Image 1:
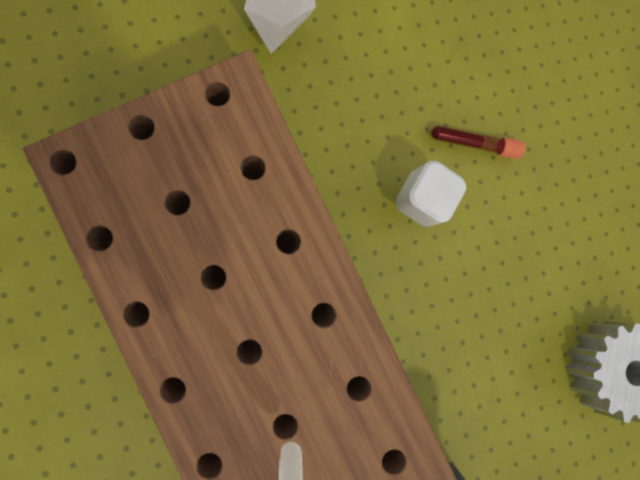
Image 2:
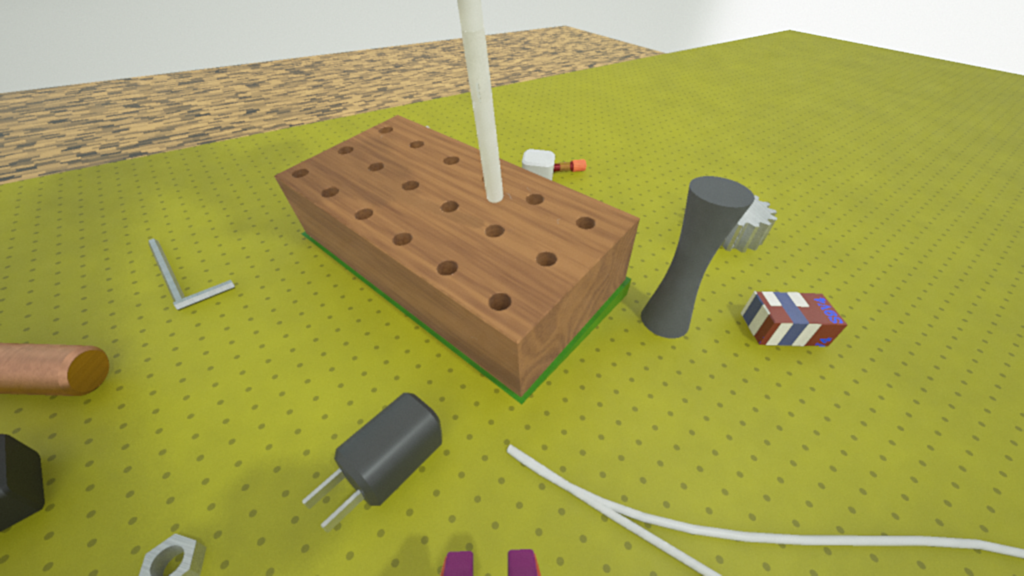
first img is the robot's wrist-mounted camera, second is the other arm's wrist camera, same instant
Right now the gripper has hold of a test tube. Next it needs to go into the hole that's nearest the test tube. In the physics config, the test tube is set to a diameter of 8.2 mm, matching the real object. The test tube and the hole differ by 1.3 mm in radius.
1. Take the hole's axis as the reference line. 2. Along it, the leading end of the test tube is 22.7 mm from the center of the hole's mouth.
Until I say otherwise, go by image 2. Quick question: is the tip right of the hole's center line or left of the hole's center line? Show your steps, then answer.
Tip at (495, 197), hole at (494, 230)
Gap along the axis ≈ 22.7 mm
Pushed straight in, it lands at (498, 232)
Its miss has a component of 3.9 px right
Scale that way ≈ 1.84 px/mm
Offset = 3.9 / 1.84 = 2.1 mm
=> right
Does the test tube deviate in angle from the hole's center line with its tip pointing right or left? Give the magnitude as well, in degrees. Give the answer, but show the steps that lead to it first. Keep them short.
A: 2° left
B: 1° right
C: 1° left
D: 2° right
Tip at (495, 197)
50 mm back along its center line: (482, 98)
If it were straight, that would be at (485, 96)
The difference has a component of 3.8 px left
At about 2.46 px/mm, that's 3.8 / 2.46 = 1.5 mm
Its back end leans asin(1.5 / 50) = 2° that way, so its tip points right
=> D
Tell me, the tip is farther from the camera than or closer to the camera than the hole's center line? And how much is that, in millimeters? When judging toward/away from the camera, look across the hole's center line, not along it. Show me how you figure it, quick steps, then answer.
Image 2: tip at (495, 197), hole at (494, 230)
Image 1: tip at (290, 451), hole at (285, 426)
Let g be the gap along the axis, d the offset away from image 2's camera, and s the offset to the right in image 2
s ≈ 2.1 mm
In image 2 it looks 16.1 mm out along the axis: 0.76 g + 0.65 d = 16.1
In image 1 it looks 9.3 mm out along the axis: 0.3 g - 0.87 d + 0.39 s = 9.3
Solving: g = 22.8 mm, d = -1.9 mm
=> closer, 1.9 mm
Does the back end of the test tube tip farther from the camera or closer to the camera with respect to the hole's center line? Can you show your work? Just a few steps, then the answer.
Tip at (495, 197)
50 mm back along its center line: (482, 98)
If it were straight, that would be at (485, 96)
The difference has a component of 1.8 px closer to the camera
At about 1.07 px/mm, that's 1.8 / 1.07 = 1.7 mm
Its back end leans asin(1.7 / 50) = 2° that way, so its tip points farther from the camera
=> closer
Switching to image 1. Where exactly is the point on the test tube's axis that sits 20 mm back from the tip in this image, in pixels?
(290, 474)
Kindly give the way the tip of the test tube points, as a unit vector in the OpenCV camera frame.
[-0.05, 0.01, 1.00]
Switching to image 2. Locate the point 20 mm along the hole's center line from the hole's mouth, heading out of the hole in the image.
(491, 200)
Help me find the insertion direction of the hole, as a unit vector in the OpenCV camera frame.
[0.05, 0.66, 0.75]
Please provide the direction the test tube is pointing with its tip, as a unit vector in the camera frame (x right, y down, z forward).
[0.07, 0.63, 0.77]
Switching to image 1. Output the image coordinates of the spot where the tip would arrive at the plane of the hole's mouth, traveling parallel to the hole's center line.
(288, 432)
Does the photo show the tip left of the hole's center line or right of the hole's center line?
right
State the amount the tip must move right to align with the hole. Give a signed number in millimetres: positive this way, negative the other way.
-1.2
